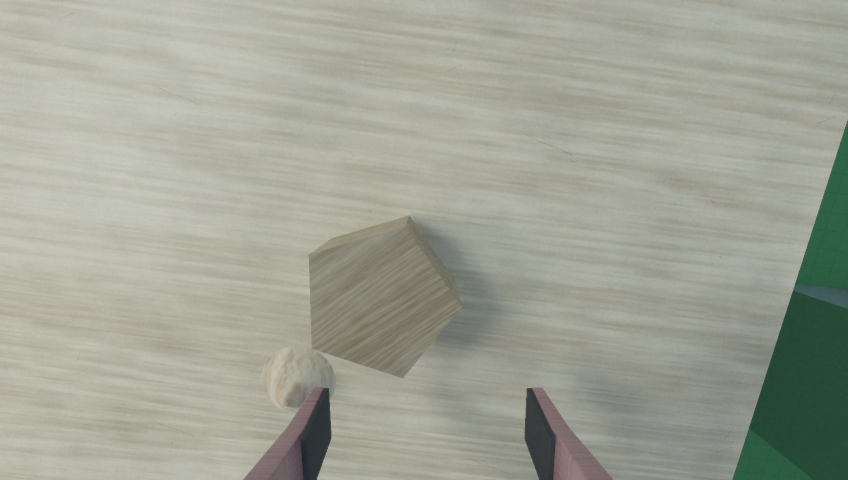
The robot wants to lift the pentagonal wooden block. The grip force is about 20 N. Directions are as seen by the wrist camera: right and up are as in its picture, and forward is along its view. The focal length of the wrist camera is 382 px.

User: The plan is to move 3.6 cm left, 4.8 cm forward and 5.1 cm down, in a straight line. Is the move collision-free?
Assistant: Yes.

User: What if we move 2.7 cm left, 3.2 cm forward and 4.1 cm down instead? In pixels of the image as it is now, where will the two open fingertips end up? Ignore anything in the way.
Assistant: [289, 468] and [449, 468]

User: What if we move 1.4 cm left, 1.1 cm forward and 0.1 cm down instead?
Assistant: [304, 402] and [485, 402]
